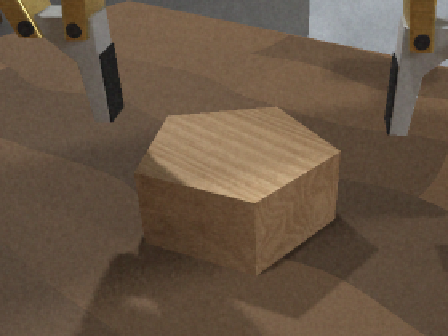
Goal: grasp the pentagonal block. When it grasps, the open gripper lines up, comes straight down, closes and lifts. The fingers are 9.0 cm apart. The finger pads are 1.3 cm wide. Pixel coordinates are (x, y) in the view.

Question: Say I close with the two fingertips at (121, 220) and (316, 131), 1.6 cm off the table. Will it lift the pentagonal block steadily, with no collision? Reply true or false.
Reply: true
